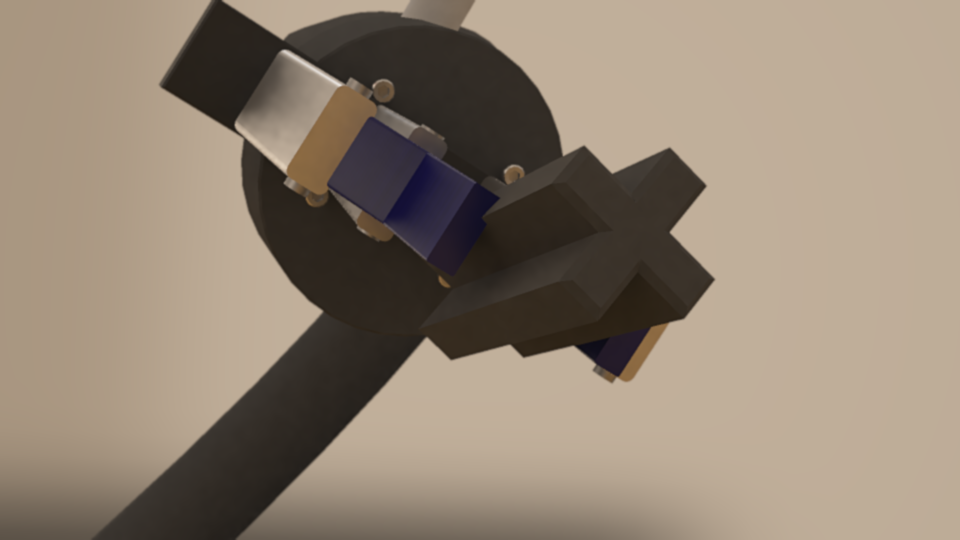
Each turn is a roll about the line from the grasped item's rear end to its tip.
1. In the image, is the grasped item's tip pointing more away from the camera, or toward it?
Toward
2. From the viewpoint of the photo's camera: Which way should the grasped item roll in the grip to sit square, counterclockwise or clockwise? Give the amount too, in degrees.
Counterclockwise, 16°
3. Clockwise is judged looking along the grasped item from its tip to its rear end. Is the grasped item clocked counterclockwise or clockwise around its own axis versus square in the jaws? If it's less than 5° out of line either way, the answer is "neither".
Clockwise
